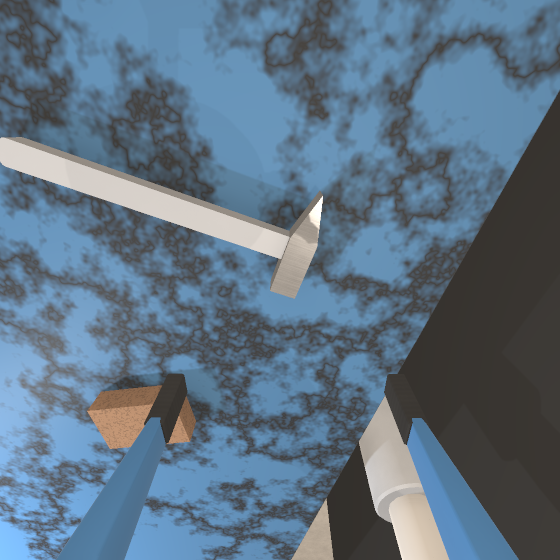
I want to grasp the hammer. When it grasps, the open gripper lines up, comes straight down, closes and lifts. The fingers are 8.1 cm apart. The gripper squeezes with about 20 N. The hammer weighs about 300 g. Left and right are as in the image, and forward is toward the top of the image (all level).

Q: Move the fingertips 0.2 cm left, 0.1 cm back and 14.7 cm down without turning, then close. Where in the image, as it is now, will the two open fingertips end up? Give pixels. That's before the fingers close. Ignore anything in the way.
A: [234, 255] and [330, 254]

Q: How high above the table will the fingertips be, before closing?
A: 0.2 cm

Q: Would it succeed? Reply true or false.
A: true
